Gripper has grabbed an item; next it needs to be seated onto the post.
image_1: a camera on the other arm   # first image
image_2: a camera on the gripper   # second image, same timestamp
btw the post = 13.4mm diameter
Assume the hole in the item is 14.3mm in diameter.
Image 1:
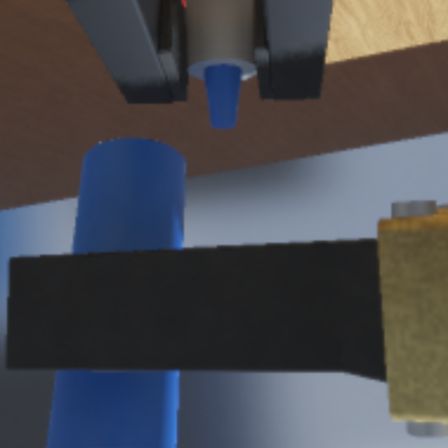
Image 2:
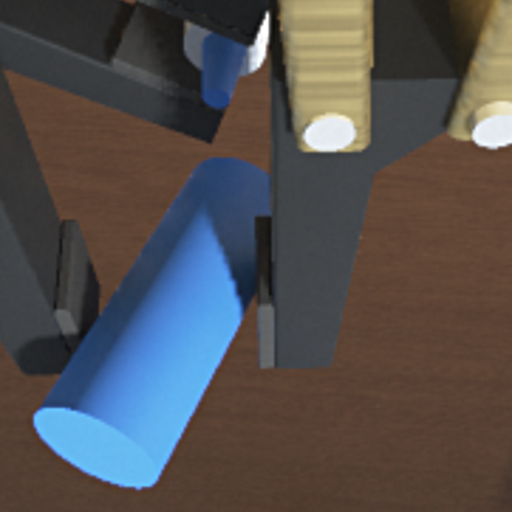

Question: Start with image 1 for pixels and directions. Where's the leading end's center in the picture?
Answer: (135, 163)

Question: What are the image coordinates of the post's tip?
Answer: (223, 125)

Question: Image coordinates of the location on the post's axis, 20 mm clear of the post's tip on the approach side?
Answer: (224, 247)

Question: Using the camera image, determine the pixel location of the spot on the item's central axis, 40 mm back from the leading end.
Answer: (116, 401)

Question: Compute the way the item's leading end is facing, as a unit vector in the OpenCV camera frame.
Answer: [-0.06, -0.79, 0.61]

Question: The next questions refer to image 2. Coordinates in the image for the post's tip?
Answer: (216, 98)

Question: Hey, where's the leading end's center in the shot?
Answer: (242, 199)

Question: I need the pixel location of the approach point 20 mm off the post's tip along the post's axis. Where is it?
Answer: (199, 211)

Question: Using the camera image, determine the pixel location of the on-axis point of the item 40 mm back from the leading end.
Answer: (125, 398)

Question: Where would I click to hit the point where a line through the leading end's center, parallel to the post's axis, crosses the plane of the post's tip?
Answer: (244, 180)

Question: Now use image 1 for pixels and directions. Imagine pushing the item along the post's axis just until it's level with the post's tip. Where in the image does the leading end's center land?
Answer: (135, 142)

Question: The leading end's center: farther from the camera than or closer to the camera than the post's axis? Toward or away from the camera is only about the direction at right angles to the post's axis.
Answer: farther

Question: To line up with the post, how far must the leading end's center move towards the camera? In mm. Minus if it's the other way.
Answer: 12

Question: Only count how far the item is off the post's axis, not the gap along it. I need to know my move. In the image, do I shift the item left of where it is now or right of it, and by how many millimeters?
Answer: Right of it, 15 mm

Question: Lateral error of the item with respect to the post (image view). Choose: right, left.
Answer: Left

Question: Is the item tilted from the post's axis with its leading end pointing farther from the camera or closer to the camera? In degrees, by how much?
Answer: farther, 19 degrees

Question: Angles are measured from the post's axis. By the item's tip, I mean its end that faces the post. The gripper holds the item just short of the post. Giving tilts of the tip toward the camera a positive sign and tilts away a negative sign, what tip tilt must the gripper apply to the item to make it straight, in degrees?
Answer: +19°

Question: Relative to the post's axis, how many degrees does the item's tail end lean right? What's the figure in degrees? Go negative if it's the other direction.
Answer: -2
